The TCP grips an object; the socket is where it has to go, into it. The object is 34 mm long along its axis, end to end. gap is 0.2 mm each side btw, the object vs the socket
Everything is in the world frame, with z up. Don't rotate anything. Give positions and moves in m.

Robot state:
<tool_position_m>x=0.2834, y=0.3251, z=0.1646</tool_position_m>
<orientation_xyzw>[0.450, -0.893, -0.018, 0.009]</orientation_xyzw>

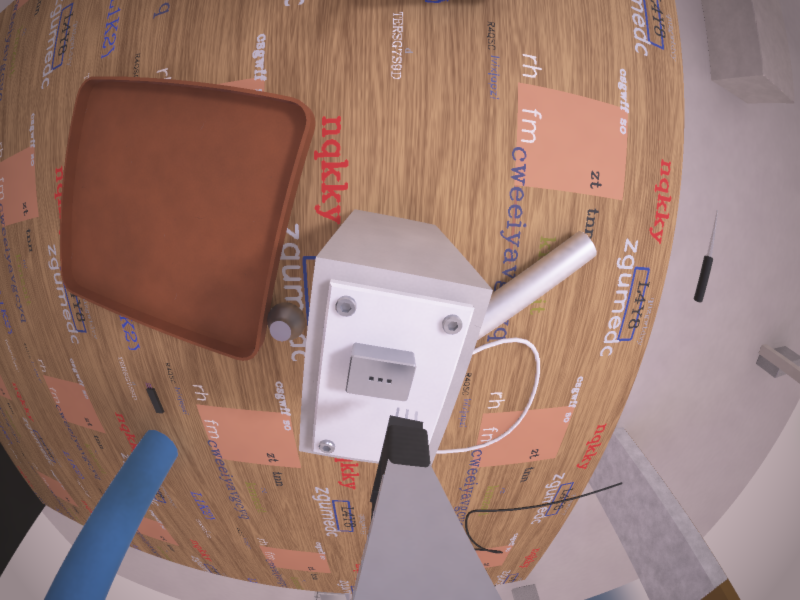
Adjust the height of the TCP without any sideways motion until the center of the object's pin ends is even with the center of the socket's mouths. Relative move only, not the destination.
x=0.0000, y=0.0000, z=-0.0070
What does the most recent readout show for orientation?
[0.450, -0.893, -0.018, 0.009]
